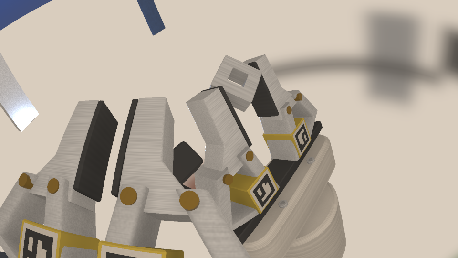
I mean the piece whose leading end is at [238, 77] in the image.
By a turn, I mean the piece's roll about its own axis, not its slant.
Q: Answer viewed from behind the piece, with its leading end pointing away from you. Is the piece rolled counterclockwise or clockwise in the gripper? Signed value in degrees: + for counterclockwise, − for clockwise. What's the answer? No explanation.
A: -22.2
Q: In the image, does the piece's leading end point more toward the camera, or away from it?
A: Toward
